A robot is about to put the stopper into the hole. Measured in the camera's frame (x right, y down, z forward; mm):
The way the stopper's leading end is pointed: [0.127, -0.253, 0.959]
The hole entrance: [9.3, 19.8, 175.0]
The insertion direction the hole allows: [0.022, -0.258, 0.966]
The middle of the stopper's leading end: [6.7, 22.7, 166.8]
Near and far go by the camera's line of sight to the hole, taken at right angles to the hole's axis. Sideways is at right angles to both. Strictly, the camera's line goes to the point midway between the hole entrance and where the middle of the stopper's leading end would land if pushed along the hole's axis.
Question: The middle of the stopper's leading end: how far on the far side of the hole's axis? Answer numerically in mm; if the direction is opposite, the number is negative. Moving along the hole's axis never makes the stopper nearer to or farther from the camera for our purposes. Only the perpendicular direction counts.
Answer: 0.6
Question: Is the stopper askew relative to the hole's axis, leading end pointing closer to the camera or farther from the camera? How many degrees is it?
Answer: Farther, 1 degree
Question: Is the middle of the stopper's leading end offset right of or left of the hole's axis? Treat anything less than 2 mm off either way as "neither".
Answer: Left
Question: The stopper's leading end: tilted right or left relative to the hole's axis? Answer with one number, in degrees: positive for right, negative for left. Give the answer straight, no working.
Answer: 6
